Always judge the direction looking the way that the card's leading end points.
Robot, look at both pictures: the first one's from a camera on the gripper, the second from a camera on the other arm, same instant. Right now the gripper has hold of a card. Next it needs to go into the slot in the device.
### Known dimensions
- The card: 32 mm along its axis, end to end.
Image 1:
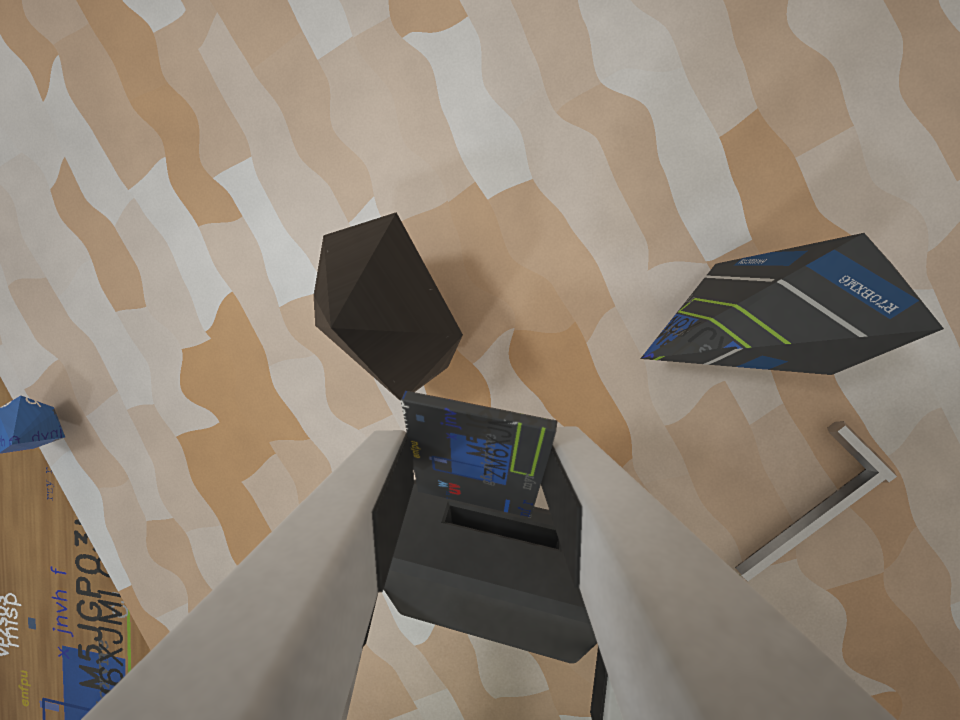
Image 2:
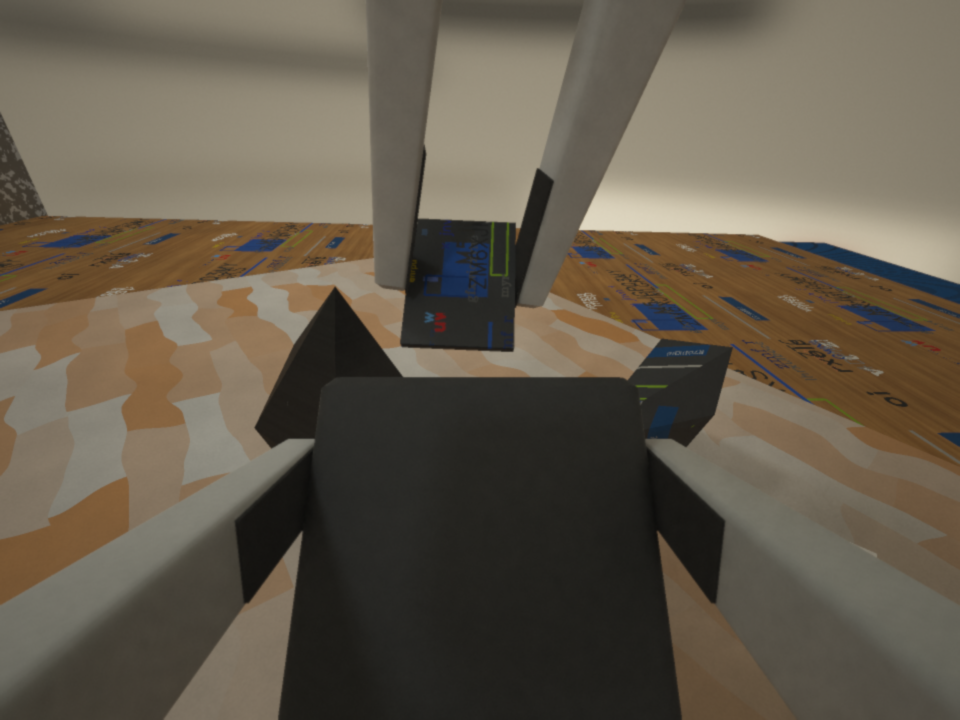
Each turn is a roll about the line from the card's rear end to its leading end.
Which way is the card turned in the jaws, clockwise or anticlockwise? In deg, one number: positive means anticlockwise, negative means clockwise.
-14.0
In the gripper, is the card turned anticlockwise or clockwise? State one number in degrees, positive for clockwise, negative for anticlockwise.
14.0
